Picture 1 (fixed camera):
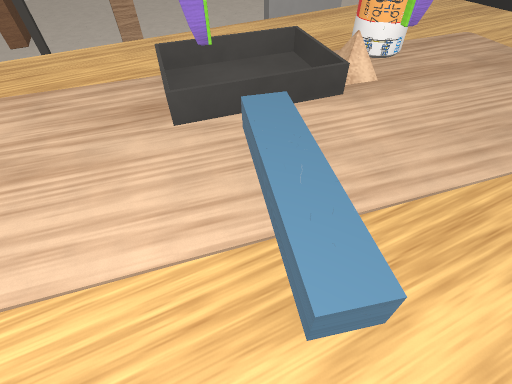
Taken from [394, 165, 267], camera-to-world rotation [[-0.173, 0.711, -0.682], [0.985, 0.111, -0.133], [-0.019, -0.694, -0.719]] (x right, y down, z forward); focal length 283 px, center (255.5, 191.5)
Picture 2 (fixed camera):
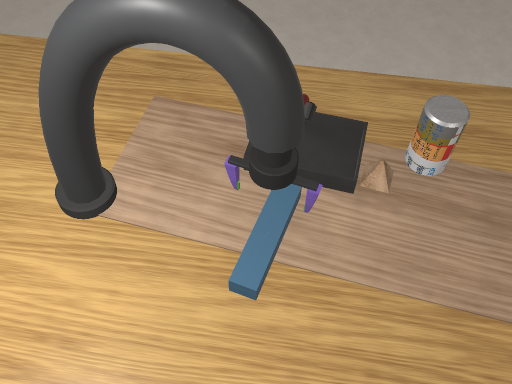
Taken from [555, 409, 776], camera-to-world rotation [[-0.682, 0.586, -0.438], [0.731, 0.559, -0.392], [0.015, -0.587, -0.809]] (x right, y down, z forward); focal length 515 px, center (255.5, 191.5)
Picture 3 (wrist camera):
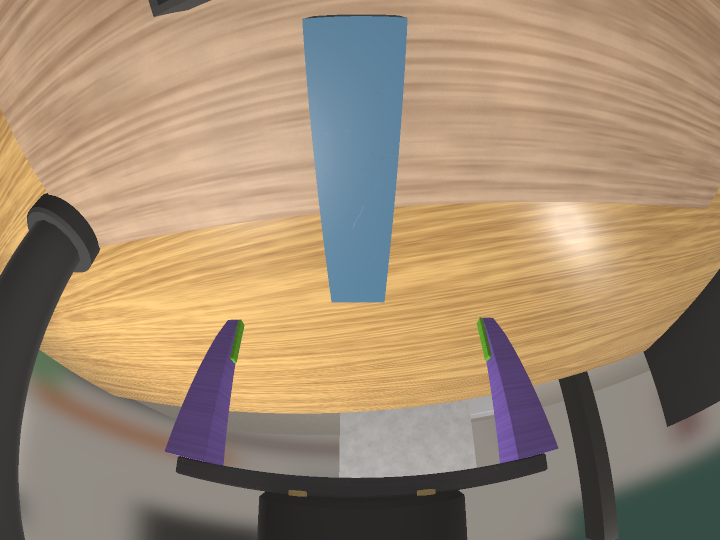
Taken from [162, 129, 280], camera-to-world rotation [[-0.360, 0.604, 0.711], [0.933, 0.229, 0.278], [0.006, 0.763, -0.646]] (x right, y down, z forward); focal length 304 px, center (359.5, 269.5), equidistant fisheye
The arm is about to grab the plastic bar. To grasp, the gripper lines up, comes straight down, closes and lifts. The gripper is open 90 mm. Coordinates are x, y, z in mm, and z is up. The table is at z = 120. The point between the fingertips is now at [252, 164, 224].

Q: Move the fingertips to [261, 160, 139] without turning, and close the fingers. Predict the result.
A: It's held firmly, and lifts cleanly.

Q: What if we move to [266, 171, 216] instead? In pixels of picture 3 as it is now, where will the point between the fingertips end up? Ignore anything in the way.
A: [363, 325]

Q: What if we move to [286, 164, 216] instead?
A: [334, 342]
